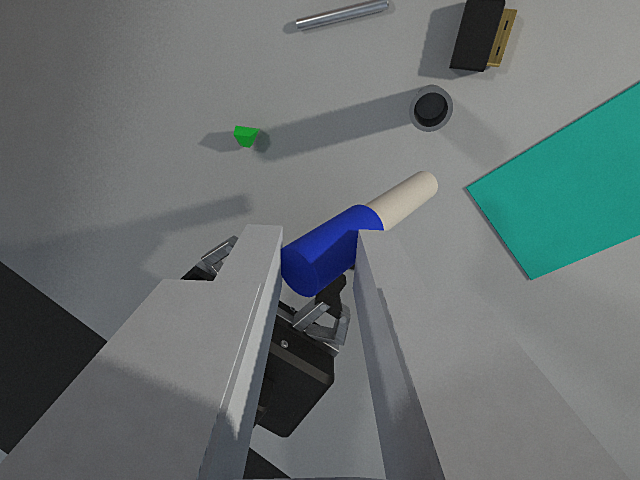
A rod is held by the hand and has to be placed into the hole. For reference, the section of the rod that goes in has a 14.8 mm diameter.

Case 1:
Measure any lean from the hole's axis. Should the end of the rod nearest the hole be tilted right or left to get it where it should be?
left
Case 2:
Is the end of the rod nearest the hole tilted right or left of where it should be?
right
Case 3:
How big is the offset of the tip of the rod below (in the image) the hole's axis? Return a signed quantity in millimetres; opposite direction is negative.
35
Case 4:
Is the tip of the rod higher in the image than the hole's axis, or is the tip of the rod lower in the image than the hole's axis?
Lower
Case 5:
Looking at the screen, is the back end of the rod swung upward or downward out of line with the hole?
downward
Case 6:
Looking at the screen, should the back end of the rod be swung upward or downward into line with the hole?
upward
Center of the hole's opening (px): x=430, y=110
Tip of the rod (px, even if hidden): x=424, y=184
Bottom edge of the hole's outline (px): x=428, y=126
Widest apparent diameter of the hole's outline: 36 px
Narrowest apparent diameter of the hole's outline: 32 px
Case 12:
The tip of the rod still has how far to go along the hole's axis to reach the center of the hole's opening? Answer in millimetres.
Unclear when looking along the axis: about 7 to 26 mm. A look from the side would settle it.
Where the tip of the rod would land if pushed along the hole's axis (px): x=424, y=179
